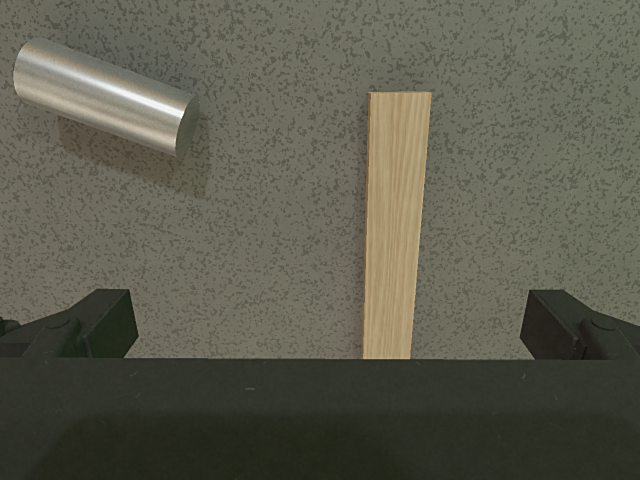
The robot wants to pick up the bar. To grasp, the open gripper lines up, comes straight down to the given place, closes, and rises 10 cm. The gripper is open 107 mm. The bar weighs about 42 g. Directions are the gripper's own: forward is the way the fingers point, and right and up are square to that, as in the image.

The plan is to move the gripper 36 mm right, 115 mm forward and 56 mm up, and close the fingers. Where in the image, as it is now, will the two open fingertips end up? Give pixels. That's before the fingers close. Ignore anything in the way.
(290, 83) and (514, 82)

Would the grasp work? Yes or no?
Yes

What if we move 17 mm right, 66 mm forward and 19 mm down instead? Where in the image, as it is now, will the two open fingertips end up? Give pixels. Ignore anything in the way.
(244, 269) and (489, 269)
